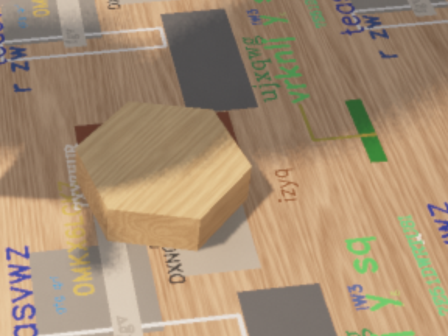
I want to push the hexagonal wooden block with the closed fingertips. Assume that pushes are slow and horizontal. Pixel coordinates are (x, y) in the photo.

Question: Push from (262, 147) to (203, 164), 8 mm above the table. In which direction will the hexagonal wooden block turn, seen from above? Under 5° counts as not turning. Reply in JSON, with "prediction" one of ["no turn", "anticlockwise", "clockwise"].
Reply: {"prediction": "no turn"}
